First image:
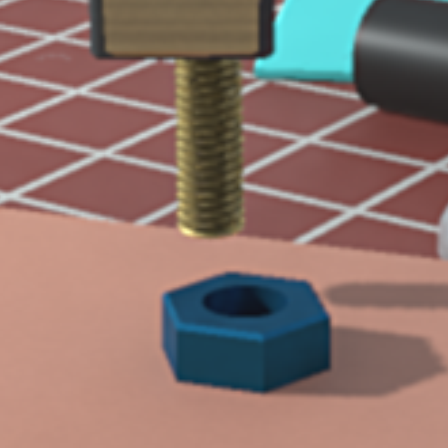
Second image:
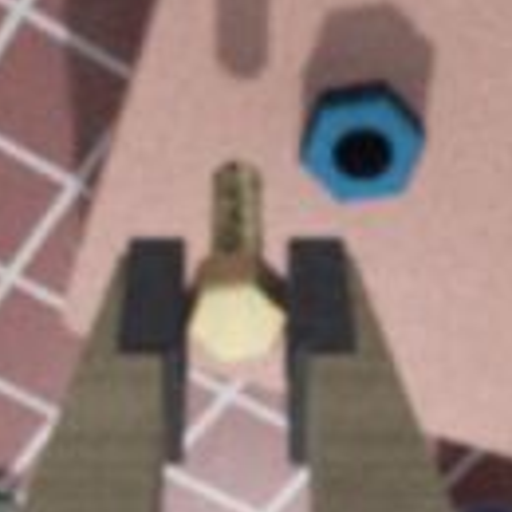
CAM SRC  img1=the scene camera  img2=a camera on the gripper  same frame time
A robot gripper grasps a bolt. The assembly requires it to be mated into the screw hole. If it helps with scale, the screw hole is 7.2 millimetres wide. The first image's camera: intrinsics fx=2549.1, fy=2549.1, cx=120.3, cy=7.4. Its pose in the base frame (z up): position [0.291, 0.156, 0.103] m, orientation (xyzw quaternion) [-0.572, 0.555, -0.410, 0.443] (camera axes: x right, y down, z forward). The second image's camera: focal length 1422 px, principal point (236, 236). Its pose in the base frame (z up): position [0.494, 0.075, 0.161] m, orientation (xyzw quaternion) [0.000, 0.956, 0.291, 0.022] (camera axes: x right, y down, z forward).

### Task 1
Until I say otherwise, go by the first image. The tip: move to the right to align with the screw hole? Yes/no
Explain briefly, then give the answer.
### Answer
Tip at (211, 227), screw hole at (244, 301)
Gap along the axis ≈ 1.1 mm
Pushed straight in, it lands at (211, 239)
Its miss has a component of 32.8 px to the left
Scale that way ≈ 11.76 px/mm
Offset = 32.8 / 11.76 = 2.8 mm
Final answer: Yes
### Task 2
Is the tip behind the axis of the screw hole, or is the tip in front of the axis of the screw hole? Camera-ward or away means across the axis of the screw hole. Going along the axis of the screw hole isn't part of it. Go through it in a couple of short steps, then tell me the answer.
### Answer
The first image: tip at (211, 227), screw hole at (244, 301)
The second image: tip at (236, 181), screw hole at (362, 154)
Let g be the gap along the axis, d the offset away from the first image's camera, and s the offset to the right in the first image
s ≈ -2.8 mm
In the first image it looks 6.5 mm out along the axis: 0.92 g + 0.38 d = 6.5
In the second image it looks -14.4 mm across the axis (right is positive): -1.0 d + 0.08 s = -14.4
Solving: g = 1.2 mm, d = 14.2 mm
Final answer: Behind
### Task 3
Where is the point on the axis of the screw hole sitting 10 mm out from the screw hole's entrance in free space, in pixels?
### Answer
(243, 186)
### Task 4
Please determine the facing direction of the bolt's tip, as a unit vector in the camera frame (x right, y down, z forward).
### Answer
[0.03, 0.95, 0.31]
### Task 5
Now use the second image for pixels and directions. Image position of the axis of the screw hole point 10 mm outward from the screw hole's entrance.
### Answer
(365, 202)
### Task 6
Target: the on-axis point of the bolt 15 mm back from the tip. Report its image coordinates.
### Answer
(236, 256)
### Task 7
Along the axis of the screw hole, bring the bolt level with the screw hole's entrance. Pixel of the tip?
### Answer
(236, 175)
